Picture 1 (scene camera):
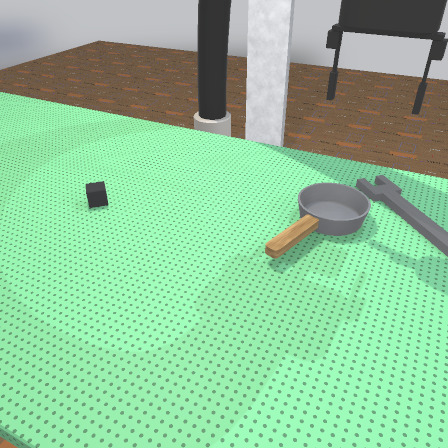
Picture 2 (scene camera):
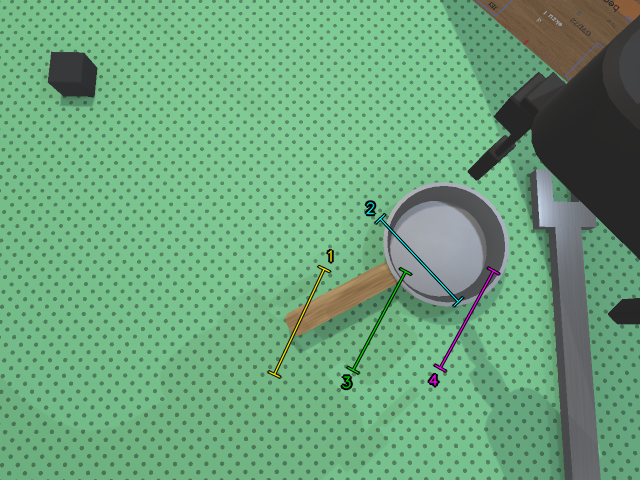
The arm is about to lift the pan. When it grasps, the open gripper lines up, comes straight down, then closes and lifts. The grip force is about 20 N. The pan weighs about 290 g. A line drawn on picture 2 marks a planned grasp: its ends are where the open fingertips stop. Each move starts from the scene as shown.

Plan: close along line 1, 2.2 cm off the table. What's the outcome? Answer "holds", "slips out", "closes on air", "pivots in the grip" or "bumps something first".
slips out

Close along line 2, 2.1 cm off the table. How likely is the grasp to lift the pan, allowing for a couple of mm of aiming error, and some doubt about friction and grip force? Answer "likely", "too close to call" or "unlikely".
unlikely
